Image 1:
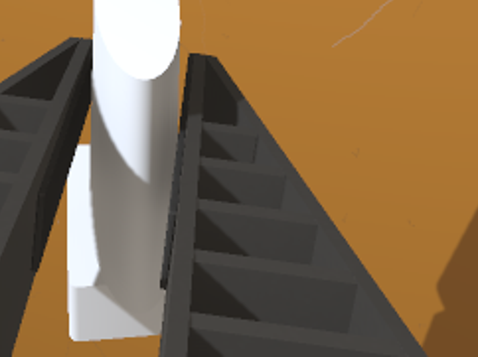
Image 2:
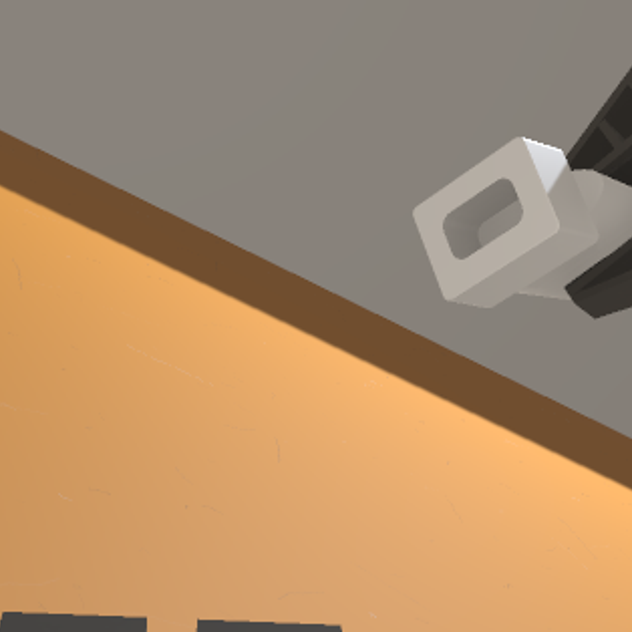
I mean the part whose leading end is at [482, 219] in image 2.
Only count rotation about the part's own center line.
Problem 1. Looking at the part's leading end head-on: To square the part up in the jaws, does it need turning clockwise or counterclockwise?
Counterclockwise
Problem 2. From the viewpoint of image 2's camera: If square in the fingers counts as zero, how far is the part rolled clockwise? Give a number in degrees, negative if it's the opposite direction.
12
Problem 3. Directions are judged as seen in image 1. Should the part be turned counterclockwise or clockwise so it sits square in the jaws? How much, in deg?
12 degrees clockwise
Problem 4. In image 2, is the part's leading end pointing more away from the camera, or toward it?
Toward
